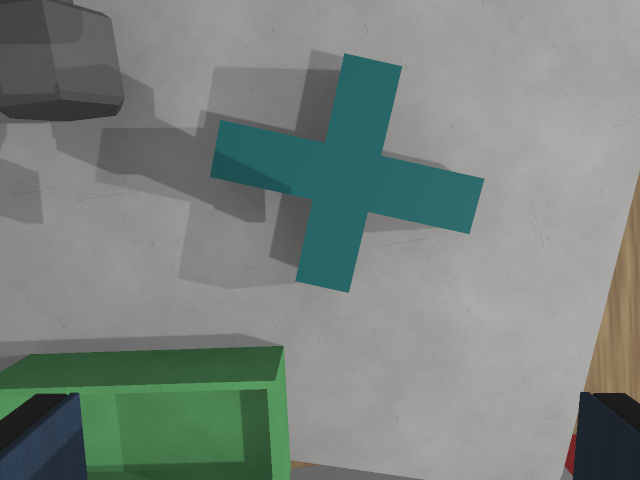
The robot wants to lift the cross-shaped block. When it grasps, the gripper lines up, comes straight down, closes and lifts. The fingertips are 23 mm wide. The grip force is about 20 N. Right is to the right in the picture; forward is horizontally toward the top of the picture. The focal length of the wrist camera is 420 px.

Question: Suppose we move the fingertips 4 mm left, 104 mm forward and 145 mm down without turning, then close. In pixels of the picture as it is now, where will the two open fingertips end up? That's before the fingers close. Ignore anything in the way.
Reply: (227, 69) and (412, 67)

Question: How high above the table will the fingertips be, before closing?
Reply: 7 mm

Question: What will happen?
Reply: It's held firmly, and lifts cleanly.
